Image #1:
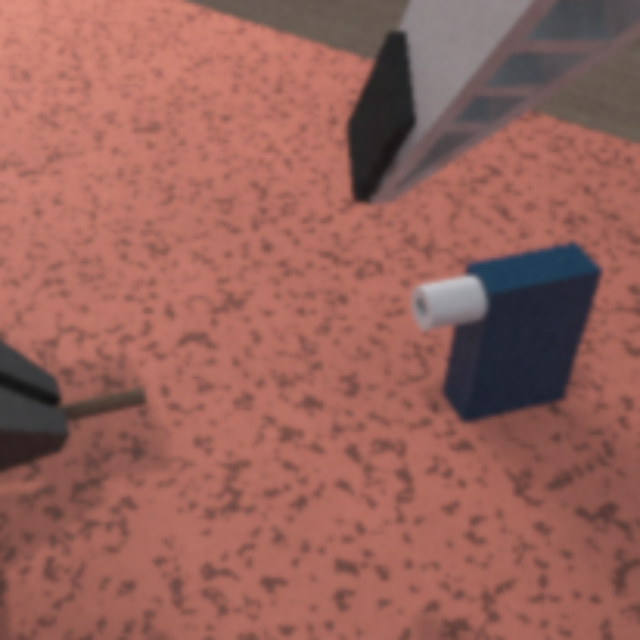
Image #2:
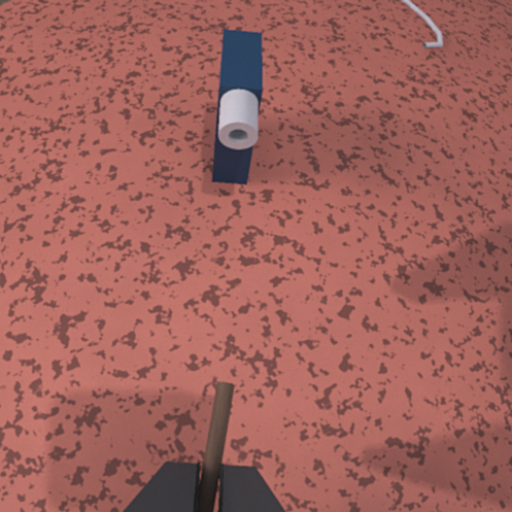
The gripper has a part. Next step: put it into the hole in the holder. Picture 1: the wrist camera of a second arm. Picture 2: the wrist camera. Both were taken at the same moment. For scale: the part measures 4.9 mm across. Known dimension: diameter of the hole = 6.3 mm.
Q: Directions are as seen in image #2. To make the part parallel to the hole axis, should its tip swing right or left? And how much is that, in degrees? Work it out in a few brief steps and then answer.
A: Tip at (225,383)
30 mm back along its center line: (207,495)
If it were straight, that would be at (219,495)
The difference has a component of 13.0 px left
At about 3.88 px/mm, that's 13.0 / 3.88 = 3.4 mm
Its back end leans asin(3.4 / 30) = 7° that way, so its tip points right
Answer: left, 7 deg

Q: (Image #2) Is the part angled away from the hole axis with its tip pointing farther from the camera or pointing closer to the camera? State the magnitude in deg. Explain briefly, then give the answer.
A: If it were straight, the part would be seen about 71° from end-on
It's seen about 78° from end-on
Its back end leans 78 - 71 = 7° farther from the camera, so its tip points closer to the camera
Answer: closer, 7 deg

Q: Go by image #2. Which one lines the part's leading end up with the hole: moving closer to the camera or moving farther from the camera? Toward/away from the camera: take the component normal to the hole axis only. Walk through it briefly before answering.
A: Image #2: tip at (225,383), hole at (238,136)
Image #1: tip at (145,395), hole at (421,308)
Let g be the gap along the axis, d the offset away from image #2's camera, and s the offset to the right in image #2
s ≈ -0.5 mm
In image #2 it looks 64.3 mm out along the axis: 0.71 g + 0.7 d = 64.3
In image #1 it looks 7.9 mm across the axis (down is positive): 0.77 d + 0.64 s = 7.9
Solving: g = 80.0 mm, d = 10.7 mm
Answer: closer
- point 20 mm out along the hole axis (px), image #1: (355,322)
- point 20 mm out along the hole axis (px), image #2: (236,182)
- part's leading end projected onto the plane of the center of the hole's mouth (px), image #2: (235,157)
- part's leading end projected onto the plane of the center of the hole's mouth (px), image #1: (416,337)
